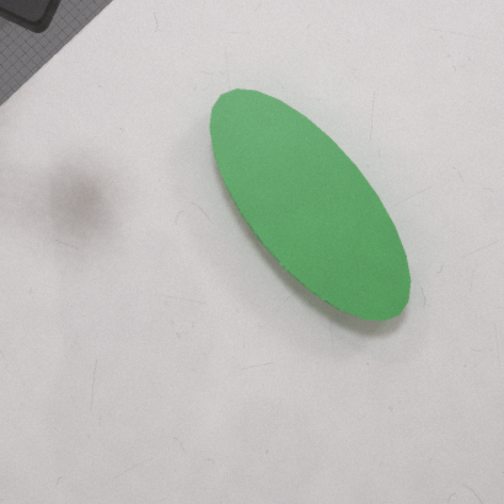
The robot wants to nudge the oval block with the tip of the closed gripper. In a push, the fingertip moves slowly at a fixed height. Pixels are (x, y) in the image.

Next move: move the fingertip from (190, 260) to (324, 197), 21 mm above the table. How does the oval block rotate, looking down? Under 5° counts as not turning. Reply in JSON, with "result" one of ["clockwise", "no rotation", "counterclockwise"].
{"result": "no rotation"}
